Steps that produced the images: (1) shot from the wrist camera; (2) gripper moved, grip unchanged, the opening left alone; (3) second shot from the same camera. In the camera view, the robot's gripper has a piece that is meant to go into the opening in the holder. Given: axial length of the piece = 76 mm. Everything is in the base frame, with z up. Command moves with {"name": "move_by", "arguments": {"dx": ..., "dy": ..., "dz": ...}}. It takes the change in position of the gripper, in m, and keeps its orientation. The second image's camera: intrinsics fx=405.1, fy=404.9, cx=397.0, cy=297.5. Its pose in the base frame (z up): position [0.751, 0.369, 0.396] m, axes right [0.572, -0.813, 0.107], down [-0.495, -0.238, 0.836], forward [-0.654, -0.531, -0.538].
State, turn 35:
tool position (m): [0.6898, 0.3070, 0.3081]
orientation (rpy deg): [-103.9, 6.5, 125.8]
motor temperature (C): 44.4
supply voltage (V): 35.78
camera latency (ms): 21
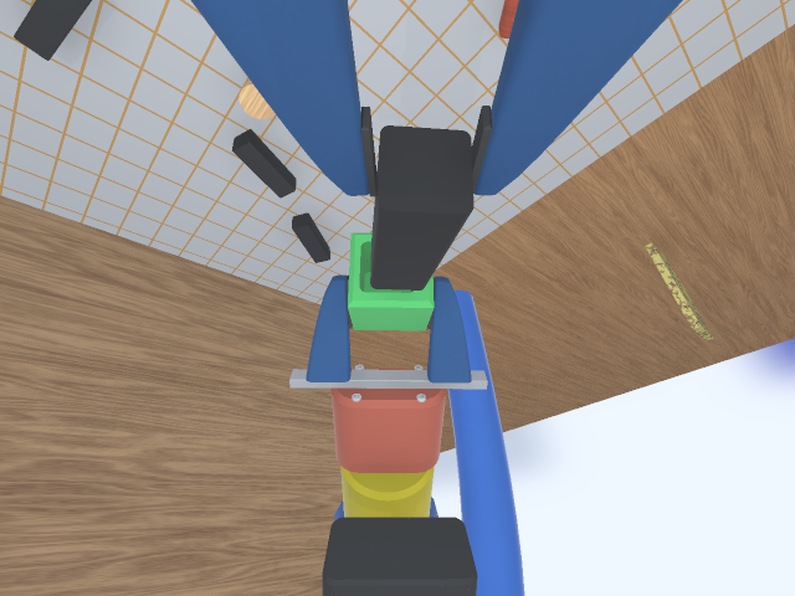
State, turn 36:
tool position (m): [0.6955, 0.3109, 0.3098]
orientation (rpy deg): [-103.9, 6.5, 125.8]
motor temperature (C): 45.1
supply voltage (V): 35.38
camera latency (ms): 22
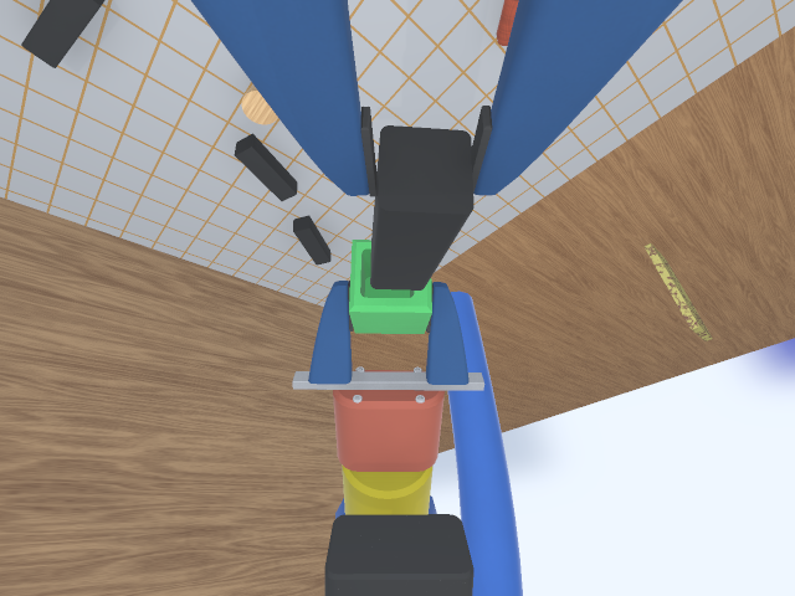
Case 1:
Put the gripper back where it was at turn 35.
{"name": "move_by", "arguments": {"dx": -0.0057, "dy": -0.0039, "dz": -0.0017}}

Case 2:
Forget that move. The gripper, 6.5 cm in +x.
{"name": "move_by", "arguments": {"dx": 0.0650, "dy": 0.0000, "dz": 0.0000}}
